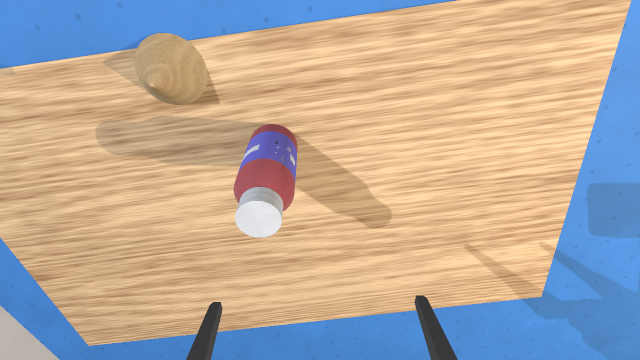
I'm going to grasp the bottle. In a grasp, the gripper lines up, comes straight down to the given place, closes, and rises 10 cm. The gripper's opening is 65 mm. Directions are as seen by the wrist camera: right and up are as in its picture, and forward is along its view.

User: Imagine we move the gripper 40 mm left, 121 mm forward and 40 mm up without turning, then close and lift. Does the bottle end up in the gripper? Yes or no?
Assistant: Yes
